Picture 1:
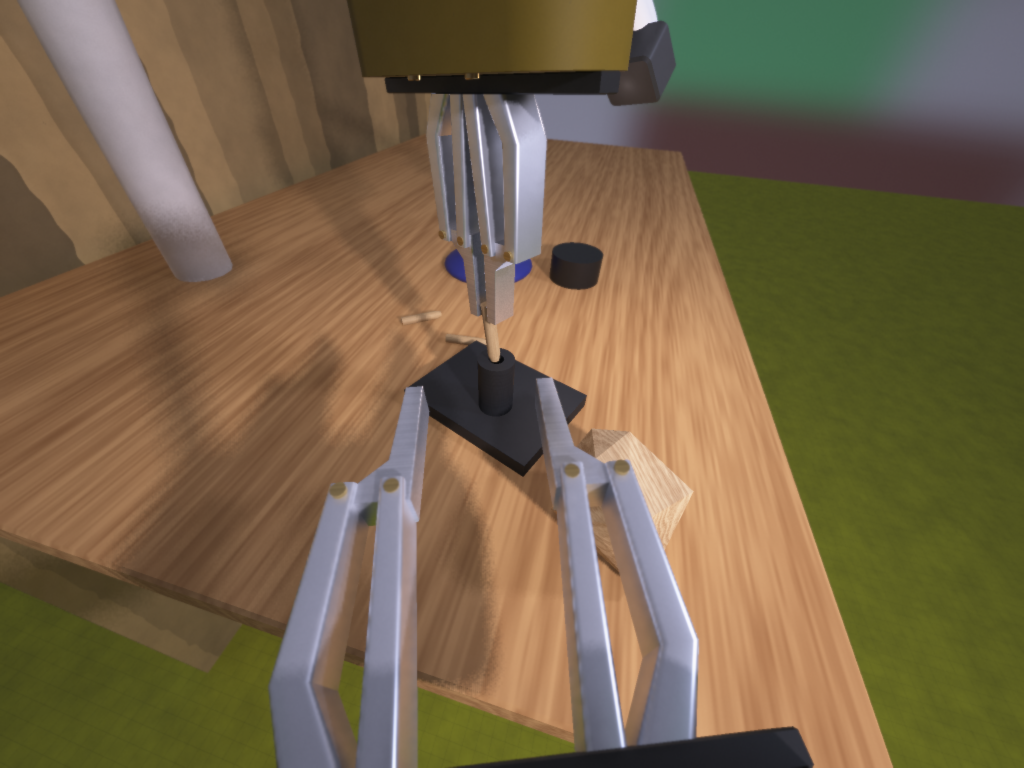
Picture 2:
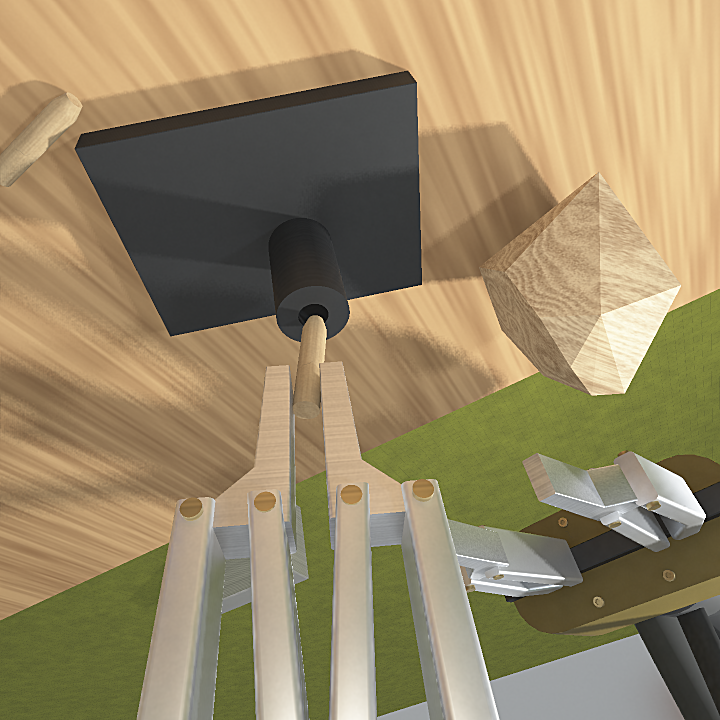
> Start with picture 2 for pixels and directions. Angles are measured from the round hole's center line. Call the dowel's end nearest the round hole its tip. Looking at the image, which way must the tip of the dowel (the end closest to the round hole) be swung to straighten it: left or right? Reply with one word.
left
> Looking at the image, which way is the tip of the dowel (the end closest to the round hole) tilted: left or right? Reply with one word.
right
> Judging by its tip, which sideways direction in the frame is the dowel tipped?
Right
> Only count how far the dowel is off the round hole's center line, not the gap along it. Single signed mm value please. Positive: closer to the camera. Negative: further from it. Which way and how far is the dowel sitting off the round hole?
-2
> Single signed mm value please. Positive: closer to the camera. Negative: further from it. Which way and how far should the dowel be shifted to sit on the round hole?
2
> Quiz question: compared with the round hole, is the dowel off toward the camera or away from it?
Away from it
